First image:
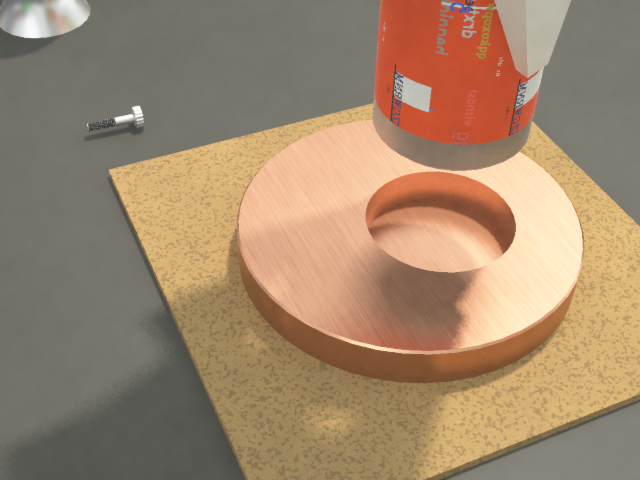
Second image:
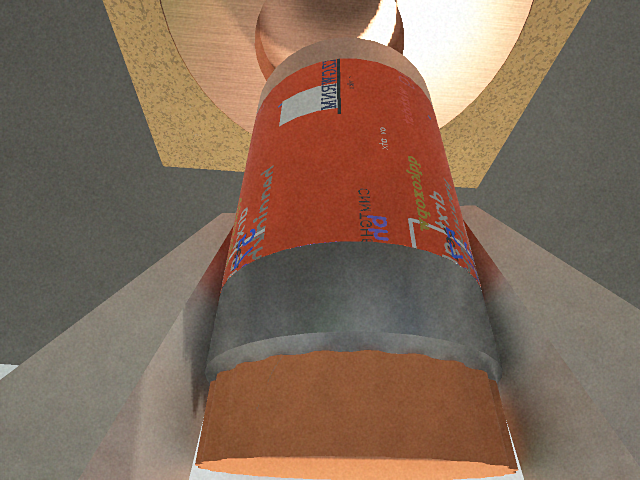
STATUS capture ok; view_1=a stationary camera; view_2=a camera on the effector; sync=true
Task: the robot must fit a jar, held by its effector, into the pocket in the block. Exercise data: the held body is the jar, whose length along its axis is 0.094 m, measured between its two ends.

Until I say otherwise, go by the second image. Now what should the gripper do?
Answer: Move the jar 4.7 mm left and 2.5 mm closer to the camera. Then push it straight in.
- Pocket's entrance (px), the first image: (440, 219)
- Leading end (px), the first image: (450, 125)
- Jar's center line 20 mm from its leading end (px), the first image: (456, 76)
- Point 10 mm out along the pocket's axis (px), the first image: (443, 198)
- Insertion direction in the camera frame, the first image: [-0.02, 0.73, 0.69]
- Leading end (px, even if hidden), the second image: (343, 121)
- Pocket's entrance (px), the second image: (329, 51)
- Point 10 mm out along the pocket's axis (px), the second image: (329, 66)
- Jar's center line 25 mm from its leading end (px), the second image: (344, 177)
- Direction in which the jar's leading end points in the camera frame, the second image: [0.02, -0.81, 0.58]
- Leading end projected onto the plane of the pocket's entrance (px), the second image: (341, 58)
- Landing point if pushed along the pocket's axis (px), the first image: (438, 209)
